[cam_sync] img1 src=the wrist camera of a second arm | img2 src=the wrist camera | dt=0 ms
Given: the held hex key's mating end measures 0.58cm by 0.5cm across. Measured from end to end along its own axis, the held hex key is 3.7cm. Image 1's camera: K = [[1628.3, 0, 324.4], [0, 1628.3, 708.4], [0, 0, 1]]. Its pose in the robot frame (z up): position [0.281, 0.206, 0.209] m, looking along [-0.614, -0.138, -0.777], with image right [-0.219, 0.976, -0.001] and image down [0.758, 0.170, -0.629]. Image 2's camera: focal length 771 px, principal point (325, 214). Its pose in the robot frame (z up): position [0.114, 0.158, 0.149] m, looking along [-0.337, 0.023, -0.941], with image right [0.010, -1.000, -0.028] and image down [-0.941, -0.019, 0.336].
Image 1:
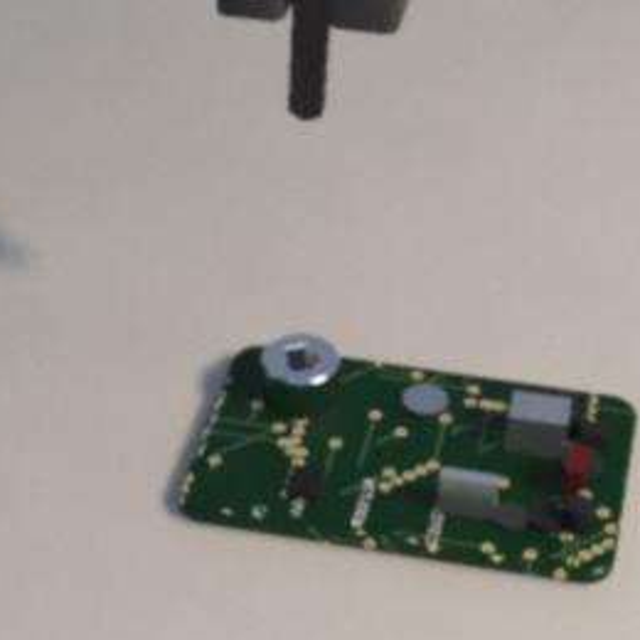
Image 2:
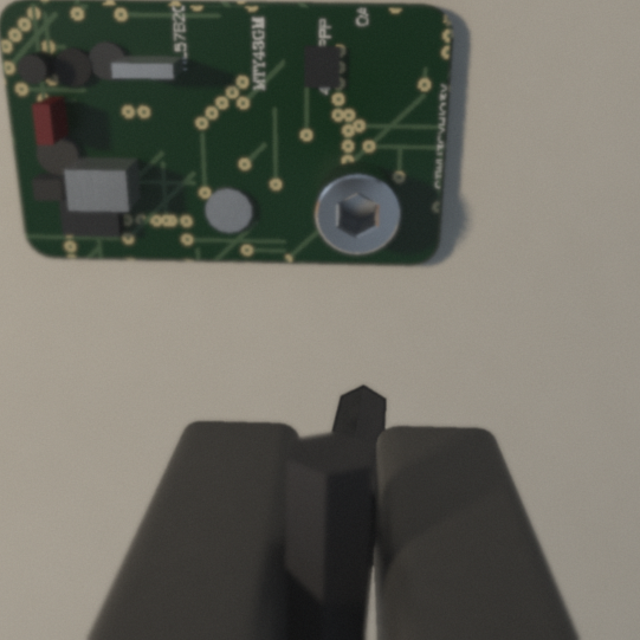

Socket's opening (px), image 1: (300, 357)
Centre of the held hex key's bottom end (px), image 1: (306, 109)
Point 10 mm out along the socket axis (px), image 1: (299, 307)
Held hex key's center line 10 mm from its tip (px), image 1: (309, 54)
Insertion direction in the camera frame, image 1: [0.00, 0.63, 0.78]
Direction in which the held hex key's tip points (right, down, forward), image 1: [-0.05, 0.47, 0.88]
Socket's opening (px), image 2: (357, 215)
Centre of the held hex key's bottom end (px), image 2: (363, 408)
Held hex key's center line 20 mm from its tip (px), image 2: (346, 507)
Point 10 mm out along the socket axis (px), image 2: (358, 240)
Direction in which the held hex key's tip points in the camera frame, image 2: [0.12, -0.16, 0.98]
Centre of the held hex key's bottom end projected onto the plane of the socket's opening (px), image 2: (358, 261)
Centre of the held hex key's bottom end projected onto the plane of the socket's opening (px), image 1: (308, 328)

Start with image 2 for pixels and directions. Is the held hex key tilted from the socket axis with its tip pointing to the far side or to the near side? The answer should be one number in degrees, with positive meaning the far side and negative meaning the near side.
10.5

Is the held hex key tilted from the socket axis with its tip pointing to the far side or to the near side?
Far side

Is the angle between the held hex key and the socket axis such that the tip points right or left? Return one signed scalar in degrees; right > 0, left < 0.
4.7

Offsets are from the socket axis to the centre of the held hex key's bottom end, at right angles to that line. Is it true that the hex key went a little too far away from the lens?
Yes

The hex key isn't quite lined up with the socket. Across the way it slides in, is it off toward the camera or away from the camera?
away
